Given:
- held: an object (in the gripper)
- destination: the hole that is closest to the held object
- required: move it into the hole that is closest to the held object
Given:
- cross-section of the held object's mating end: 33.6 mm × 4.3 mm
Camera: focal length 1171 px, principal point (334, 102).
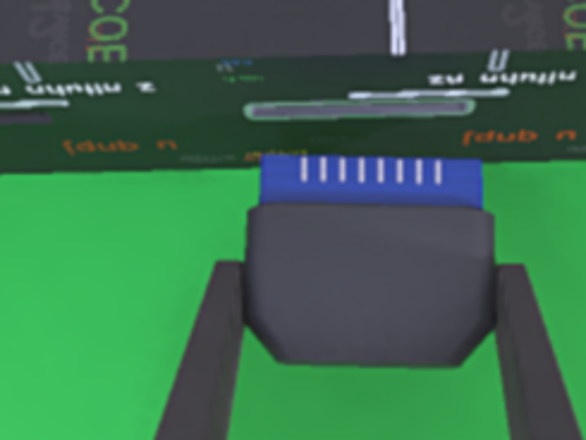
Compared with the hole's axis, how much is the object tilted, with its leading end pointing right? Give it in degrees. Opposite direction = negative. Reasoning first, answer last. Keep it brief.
Leading end at (371, 160)
30 mm back along its center line: (368, 359)
If it were straight, that would be at (377, 358)
The difference has a component of 8.7 px left
At about 6.96 px/mm, that's 8.7 / 6.96 = 1.2 mm
Its back end leans asin(1.2 / 30) = 2° that way, so its leading end points right
So: +2

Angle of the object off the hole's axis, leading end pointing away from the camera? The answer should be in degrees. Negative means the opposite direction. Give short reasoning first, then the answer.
If it were straight, the object would be seen about 71° from end-on
It's seen about 72° from end-on
Its back end leans 72 - 71 = 1° farther from the camera, so its leading end points closer to the camera
So: -1

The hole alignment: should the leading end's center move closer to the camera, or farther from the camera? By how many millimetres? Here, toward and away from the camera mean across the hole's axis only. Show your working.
Leading end at (371, 160), hole at (359, 109)
Gap along the axis ≈ 9.7 mm
Pushed straight in, it lands at (369, 102)
Its miss has a component of 6.8 px closer to the camera
Scale that way ≈ 2.33 px/mm
Offset = 6.8 / 2.33 = 2.9 mm
So: 2.9 mm farther

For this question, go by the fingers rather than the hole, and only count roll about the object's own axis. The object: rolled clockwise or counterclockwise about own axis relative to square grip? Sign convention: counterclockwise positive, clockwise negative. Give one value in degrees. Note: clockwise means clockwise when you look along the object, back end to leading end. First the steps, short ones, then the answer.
Across its leading end, its midline runs from (261, 158) to (481, 163)
Square in the fingers, that would run from (261, 159) to (481, 162)
So it's rolled about 1° clockwise
So: -1
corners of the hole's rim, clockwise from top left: (249, 106), (468, 100), (466, 112), (252, 117)
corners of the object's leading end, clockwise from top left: (260, 153), (482, 158), (479, 167), (262, 162)
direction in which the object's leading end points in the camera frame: [0.02, -0.94, 0.35]
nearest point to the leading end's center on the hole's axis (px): (360, 166)
